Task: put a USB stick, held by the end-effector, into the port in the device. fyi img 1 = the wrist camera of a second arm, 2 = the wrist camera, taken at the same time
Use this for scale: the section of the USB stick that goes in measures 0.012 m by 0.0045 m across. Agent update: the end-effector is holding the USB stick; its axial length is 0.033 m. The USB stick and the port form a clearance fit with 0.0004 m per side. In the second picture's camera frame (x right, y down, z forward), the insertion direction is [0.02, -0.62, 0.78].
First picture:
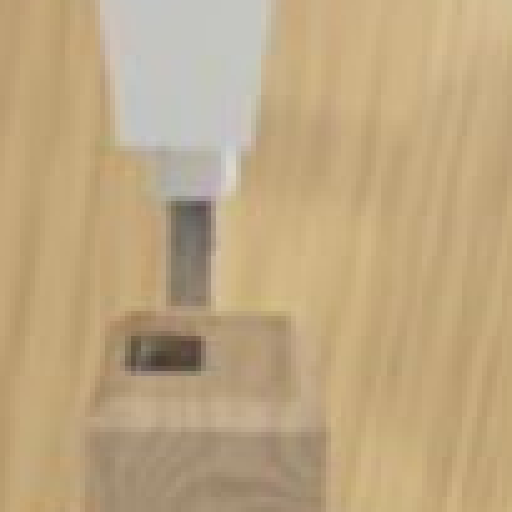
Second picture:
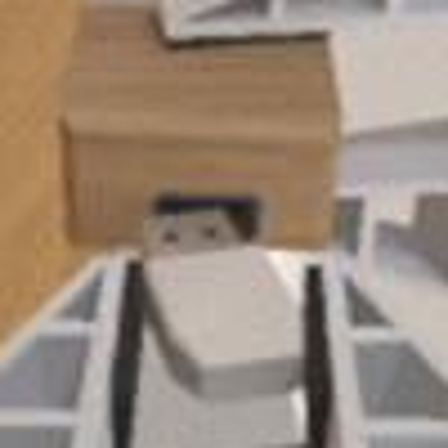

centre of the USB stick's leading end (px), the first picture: (190, 281)
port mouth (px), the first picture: (165, 353)
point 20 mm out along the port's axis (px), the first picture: (167, 139)
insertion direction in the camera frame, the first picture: [-0.01, 0.90, 0.43]
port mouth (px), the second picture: (206, 217)
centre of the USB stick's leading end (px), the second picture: (178, 227)
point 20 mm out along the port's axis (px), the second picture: (206, 302)
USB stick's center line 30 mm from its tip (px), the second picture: (244, 362)
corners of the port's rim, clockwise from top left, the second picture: (160, 200), (253, 201), (252, 234), (160, 232)
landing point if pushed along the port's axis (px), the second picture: (179, 202)
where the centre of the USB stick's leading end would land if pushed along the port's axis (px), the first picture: (189, 344)
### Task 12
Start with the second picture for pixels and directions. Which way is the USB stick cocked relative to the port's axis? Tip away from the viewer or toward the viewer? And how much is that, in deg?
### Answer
away, 0.7°
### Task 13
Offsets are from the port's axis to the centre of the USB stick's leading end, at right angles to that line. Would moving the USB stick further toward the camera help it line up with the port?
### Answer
No
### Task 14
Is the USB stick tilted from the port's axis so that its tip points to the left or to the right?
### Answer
left
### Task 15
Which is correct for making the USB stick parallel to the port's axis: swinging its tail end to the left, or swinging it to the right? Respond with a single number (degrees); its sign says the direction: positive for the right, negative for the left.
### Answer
-15.8
